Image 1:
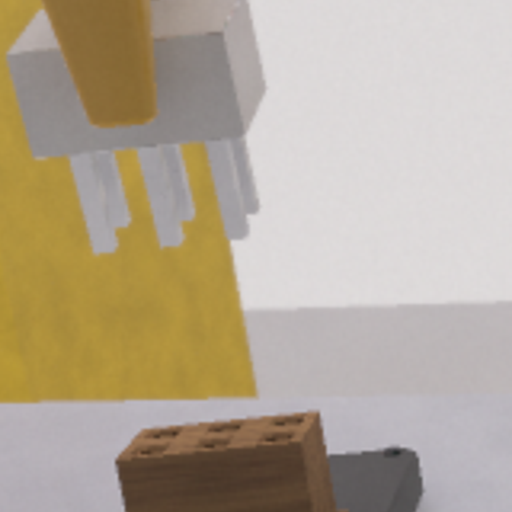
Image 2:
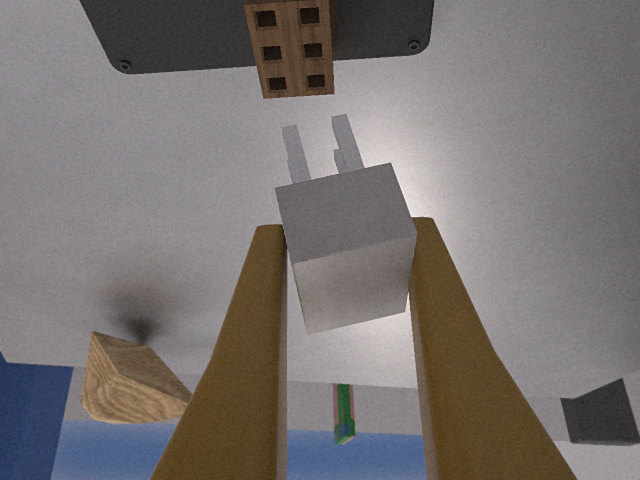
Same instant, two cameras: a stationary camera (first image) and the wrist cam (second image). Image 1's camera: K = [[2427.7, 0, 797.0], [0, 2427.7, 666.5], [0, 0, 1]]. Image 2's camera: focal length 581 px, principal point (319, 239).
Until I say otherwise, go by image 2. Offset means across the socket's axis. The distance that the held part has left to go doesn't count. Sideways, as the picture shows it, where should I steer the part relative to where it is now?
Further left

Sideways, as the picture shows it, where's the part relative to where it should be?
Too far right

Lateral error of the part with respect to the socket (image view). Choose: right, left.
Right

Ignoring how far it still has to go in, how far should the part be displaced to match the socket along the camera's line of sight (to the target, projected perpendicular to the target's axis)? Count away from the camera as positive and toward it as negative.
+2 mm

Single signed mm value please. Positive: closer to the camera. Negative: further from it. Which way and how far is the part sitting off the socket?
2

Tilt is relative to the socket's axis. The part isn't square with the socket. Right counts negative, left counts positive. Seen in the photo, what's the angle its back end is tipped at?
-11.6°
